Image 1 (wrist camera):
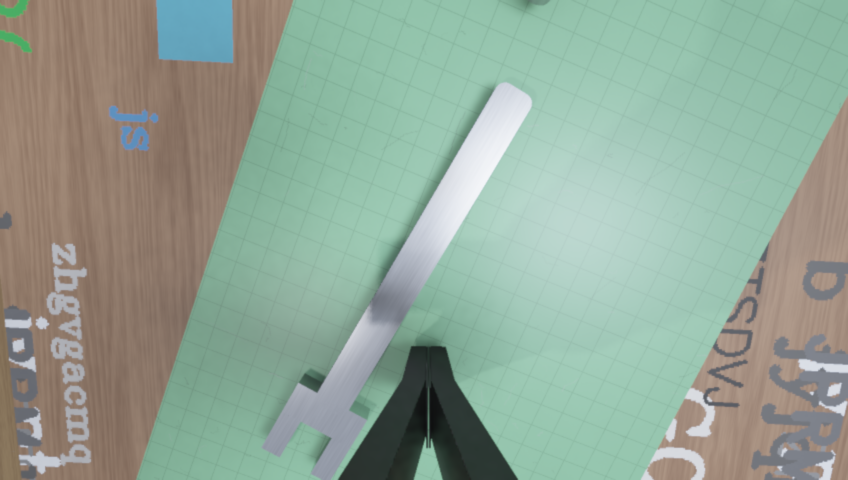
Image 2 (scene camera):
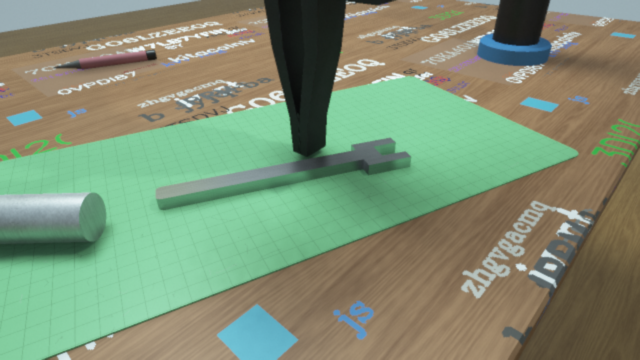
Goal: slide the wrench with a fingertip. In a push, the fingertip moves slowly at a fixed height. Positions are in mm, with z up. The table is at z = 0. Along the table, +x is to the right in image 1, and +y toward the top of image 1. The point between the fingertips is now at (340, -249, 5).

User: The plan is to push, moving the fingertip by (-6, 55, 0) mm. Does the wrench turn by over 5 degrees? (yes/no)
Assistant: yes
